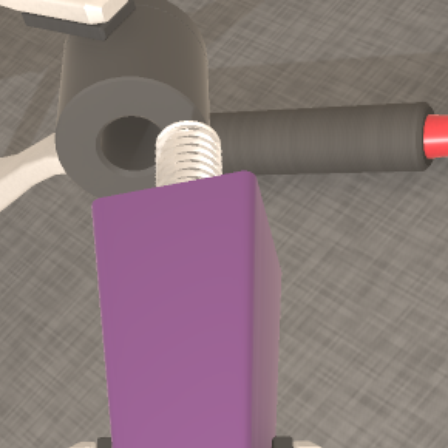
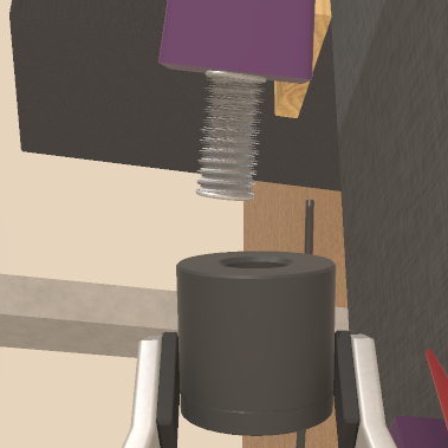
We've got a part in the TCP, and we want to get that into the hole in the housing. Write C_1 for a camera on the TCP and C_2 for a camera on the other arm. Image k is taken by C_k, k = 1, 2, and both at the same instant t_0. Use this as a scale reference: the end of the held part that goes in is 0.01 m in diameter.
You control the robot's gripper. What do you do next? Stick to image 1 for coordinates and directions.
Swing the part's back end 6.3° closer to the camera, pivoting on its tip. Move the part 8.5 mm left and 7.5 mm farther from the camera. Then slide it straight in.
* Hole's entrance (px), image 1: (132, 147)
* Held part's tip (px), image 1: (188, 144)
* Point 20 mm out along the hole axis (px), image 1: (130, 231)
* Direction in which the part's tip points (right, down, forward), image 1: [-0.03, -0.86, 0.50]
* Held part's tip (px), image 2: (224, 196)
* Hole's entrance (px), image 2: (256, 262)
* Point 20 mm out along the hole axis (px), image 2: (255, 127)
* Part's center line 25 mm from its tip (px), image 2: (239, 33)
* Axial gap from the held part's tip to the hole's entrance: 9.2 mm
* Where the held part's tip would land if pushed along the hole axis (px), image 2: (225, 252)
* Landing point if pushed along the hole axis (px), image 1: (187, 107)

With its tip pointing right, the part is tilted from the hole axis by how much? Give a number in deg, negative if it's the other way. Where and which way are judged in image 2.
-6.2

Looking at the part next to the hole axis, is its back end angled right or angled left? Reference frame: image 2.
Right
